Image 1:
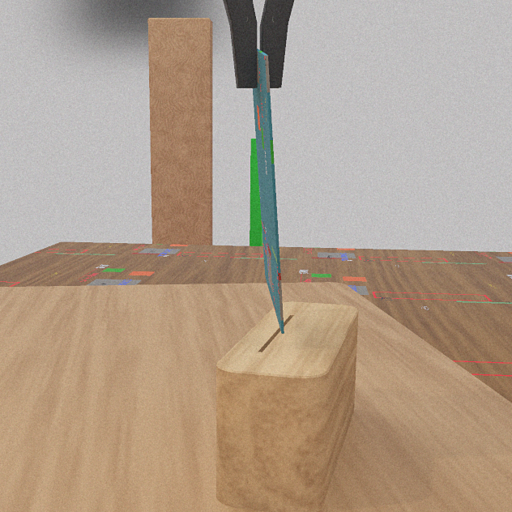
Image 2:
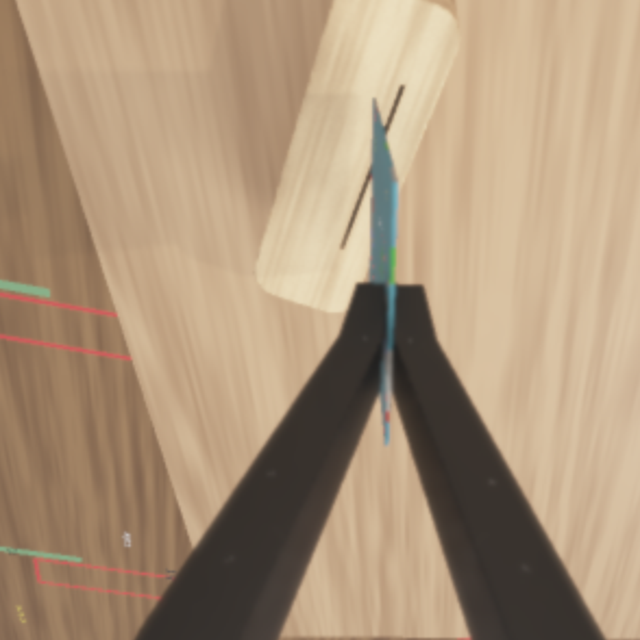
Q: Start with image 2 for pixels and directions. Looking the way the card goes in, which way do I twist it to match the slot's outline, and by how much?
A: Clockwise, 18°
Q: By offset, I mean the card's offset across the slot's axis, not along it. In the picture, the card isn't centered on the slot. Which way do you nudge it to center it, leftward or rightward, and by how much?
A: Leftward, 2 mm
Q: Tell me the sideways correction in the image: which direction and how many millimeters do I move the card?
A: Left, 2 mm
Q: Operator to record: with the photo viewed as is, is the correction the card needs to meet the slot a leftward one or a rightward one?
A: Leftward
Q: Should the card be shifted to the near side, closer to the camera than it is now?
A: Yes
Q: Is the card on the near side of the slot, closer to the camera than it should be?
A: No
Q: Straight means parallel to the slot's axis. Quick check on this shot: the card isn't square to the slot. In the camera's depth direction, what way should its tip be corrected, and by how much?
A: Toward the camera, 10°
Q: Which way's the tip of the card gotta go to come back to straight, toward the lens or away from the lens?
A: Toward
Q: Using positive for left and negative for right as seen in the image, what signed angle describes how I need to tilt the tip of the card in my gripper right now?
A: -4°
